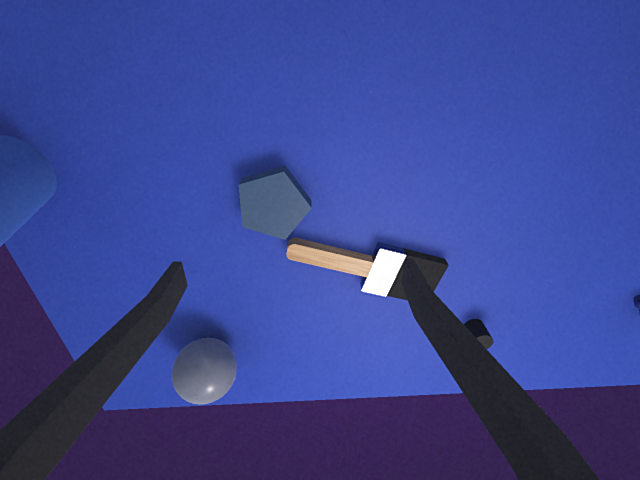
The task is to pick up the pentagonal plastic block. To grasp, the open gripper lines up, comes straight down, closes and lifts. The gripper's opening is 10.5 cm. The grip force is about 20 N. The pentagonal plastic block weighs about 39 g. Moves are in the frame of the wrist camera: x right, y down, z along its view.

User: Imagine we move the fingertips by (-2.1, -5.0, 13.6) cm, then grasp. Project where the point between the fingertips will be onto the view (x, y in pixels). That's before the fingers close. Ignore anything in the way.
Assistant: (282, 200)

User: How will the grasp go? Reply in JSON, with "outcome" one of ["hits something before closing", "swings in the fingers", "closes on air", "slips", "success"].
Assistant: {"outcome": "success"}
